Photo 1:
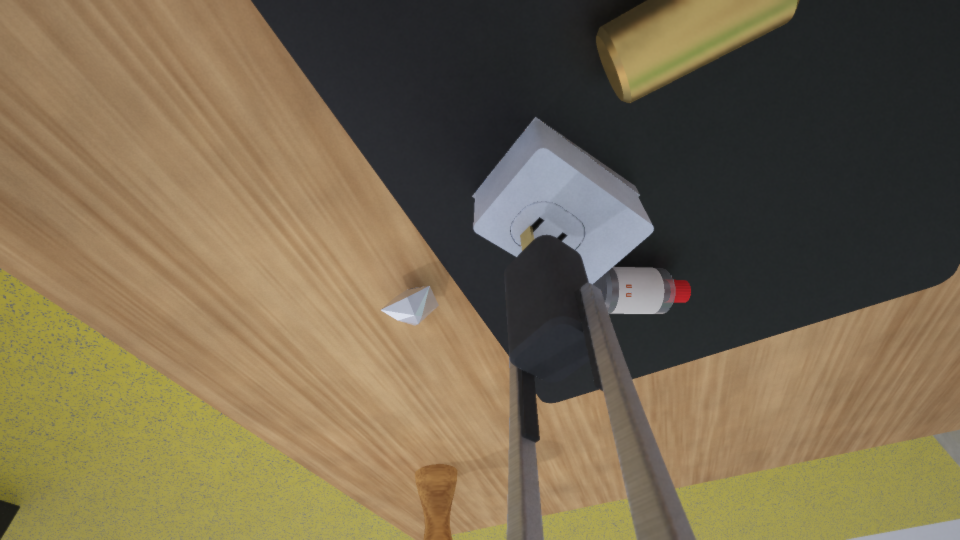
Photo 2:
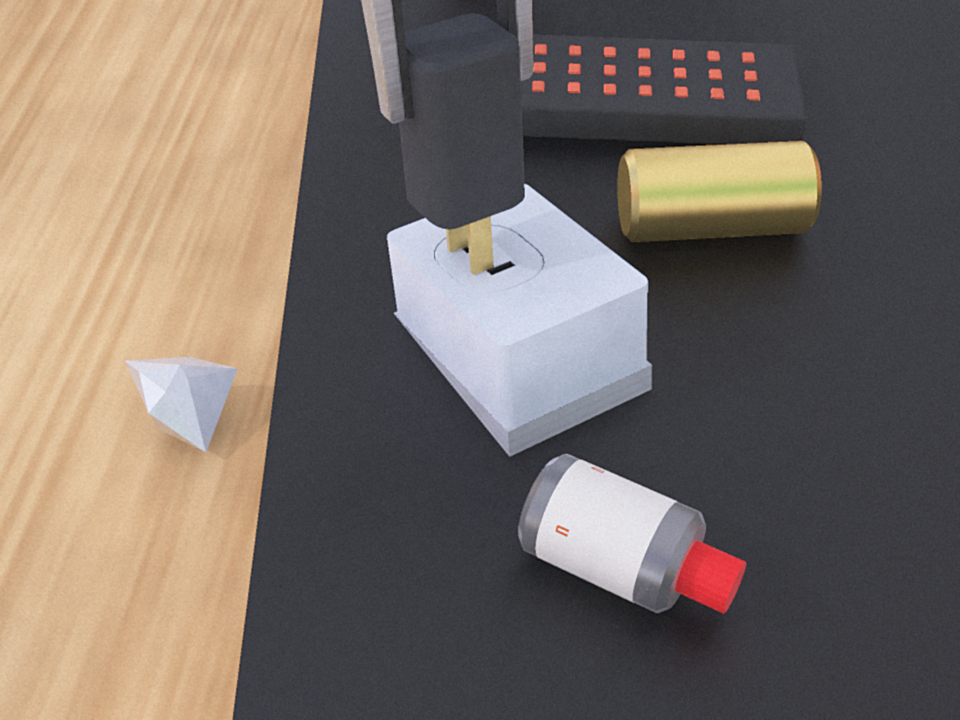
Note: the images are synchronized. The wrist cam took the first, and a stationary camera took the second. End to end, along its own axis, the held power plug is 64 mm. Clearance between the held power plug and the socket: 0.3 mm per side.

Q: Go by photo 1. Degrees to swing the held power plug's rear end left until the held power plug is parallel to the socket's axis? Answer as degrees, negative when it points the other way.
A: +0.9
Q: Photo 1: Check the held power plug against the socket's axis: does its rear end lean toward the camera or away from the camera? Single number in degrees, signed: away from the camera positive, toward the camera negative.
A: -0.3
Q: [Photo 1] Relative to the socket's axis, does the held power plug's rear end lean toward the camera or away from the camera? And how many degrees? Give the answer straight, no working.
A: Toward, 0.3°
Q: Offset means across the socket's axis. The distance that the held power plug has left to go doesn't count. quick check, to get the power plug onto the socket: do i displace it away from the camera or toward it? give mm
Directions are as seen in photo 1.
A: toward the camera, 1.9 mm
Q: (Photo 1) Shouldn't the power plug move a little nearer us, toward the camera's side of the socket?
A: Yes
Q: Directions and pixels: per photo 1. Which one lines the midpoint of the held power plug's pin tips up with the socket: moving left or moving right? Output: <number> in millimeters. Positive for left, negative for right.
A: -4.6
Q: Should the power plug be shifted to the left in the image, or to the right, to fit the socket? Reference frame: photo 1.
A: It should be shifted to the right.
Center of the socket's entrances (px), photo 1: (547, 232)
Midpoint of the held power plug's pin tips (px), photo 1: (537, 238)
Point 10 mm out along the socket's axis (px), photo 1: (550, 246)
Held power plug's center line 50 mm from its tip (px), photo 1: (552, 322)
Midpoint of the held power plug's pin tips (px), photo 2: (470, 259)
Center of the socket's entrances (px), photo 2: (488, 257)
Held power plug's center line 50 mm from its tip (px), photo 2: (458, 91)
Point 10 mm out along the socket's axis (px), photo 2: (486, 226)
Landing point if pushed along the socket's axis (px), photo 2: (470, 260)
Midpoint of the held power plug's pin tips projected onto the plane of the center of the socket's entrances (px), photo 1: (537, 237)
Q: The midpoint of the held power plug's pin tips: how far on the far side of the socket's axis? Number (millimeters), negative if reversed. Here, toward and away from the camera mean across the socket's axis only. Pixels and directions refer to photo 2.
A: -0.7
